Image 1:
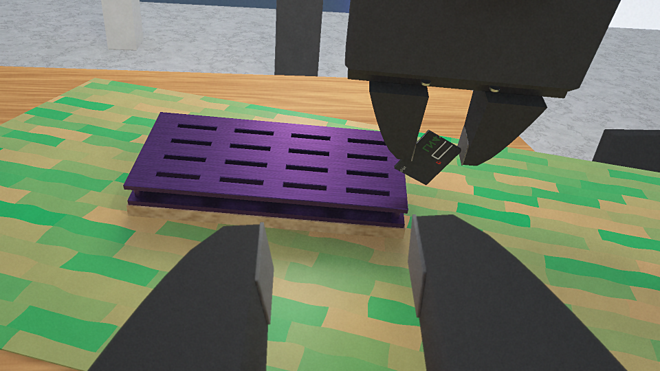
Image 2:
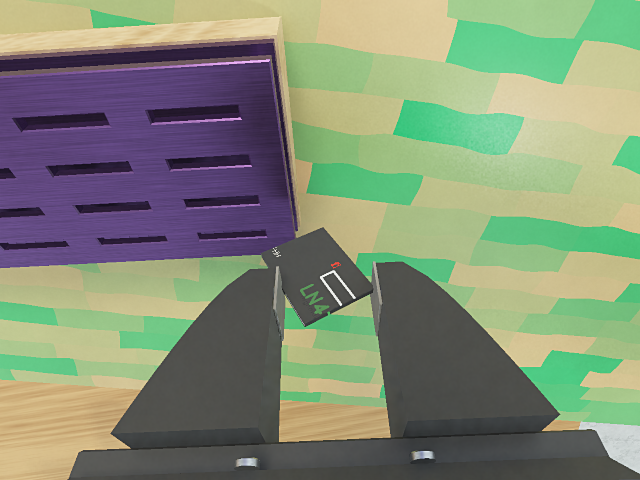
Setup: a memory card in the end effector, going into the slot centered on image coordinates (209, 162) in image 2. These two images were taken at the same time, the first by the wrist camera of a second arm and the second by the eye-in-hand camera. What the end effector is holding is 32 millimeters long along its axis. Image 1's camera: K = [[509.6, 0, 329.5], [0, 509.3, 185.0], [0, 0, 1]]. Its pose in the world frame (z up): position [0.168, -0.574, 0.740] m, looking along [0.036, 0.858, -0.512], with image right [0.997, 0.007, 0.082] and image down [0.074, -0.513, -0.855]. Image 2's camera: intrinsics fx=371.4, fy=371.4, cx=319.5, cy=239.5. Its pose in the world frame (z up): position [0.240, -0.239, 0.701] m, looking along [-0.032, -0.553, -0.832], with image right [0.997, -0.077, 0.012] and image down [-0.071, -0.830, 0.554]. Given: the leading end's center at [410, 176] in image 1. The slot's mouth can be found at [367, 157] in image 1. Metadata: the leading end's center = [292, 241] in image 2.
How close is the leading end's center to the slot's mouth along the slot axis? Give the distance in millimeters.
10.5 mm
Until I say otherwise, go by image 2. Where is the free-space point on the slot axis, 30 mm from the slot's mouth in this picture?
[187, 229]
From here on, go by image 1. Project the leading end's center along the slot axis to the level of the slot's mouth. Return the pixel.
[407, 188]
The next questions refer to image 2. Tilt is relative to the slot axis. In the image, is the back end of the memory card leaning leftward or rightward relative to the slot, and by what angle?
Rightward, 26°
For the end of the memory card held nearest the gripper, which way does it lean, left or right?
right
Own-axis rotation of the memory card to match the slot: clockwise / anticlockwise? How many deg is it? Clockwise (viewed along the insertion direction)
0°
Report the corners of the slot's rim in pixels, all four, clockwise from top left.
[166, 160], [248, 155], [250, 165], [170, 170]
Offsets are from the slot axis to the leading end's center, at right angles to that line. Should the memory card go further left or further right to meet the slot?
left
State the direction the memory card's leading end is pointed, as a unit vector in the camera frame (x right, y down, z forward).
[-0.48, -0.60, 0.64]
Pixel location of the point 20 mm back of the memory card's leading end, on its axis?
[320, 279]
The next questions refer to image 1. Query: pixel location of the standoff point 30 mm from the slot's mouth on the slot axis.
[373, 119]
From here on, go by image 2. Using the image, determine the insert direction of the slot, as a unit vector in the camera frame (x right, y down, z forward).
[-0.02, -0.72, 0.70]
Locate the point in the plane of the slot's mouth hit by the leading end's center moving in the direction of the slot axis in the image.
[293, 220]
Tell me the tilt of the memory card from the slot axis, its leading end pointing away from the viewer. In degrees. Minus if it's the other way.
10
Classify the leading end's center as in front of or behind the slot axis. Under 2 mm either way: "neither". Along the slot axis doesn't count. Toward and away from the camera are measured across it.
behind
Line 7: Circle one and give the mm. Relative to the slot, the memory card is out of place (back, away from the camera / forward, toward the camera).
Back, away from the camera, 18.6 mm
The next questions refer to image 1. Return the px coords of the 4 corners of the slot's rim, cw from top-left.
[347, 153], [387, 157], [387, 160], [347, 157]
